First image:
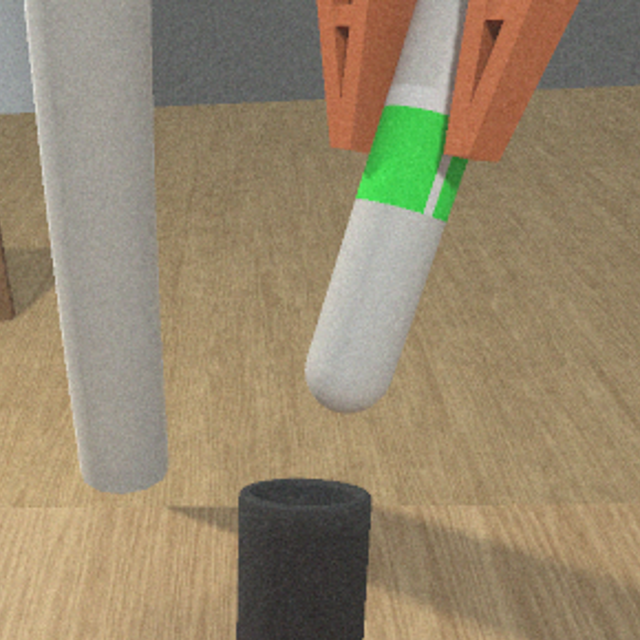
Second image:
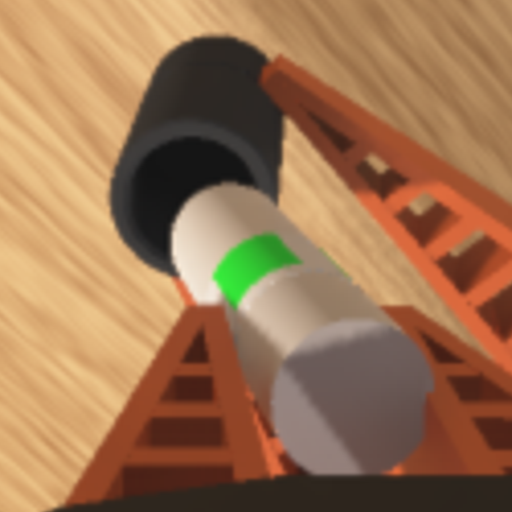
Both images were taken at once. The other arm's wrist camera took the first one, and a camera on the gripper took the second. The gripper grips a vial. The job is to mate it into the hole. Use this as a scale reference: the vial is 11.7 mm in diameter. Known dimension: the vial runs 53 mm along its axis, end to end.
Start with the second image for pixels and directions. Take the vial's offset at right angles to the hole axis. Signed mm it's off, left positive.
-3.5 mm
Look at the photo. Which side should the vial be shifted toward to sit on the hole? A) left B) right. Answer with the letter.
A
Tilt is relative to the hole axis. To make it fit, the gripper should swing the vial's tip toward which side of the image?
Right
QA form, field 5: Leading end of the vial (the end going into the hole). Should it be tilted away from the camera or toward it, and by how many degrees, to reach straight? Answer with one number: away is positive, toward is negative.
-9°
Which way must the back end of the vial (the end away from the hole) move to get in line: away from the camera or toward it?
Away from the camera
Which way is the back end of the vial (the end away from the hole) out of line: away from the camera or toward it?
Toward it
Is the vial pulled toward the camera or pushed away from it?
pulled
